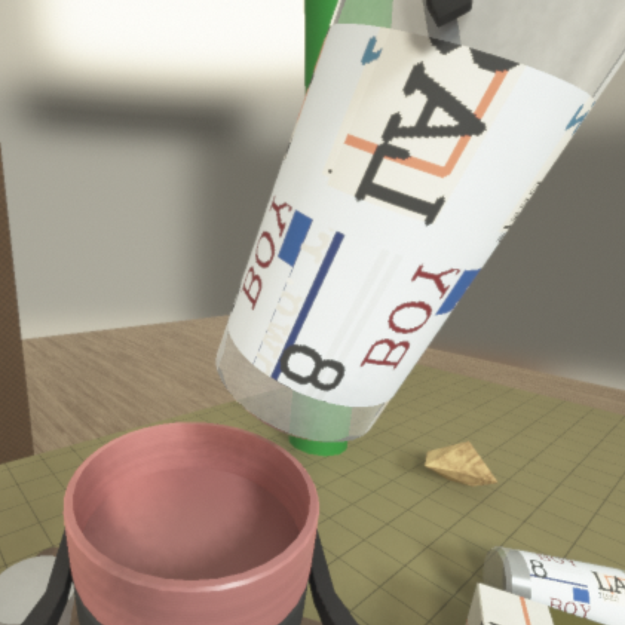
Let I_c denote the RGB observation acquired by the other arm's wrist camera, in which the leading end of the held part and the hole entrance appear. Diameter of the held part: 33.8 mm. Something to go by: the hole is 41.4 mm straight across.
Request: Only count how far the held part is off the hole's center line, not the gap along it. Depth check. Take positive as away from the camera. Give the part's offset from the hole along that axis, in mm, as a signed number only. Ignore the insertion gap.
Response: +19.4

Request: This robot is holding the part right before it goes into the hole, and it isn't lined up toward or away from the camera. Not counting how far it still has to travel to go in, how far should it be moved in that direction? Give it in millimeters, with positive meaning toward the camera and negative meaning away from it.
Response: +19.4 mm

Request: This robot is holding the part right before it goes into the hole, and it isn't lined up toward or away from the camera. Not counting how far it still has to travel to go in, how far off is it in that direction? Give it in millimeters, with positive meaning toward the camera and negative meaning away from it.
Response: -19.4 mm

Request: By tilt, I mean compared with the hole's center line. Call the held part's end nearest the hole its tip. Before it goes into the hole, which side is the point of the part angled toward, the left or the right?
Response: It's angled toward the left.

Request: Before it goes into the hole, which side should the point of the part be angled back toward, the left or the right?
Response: It should be angled back toward the right.

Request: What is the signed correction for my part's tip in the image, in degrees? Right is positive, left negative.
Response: 15°

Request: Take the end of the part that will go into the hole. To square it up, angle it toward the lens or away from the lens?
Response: Toward the lens

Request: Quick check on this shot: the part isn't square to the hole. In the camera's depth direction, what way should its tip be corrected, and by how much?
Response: Toward the camera, 11°

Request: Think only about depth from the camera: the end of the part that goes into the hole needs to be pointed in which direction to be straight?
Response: Toward the camera

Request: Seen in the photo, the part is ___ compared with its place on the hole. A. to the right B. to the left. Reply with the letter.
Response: A
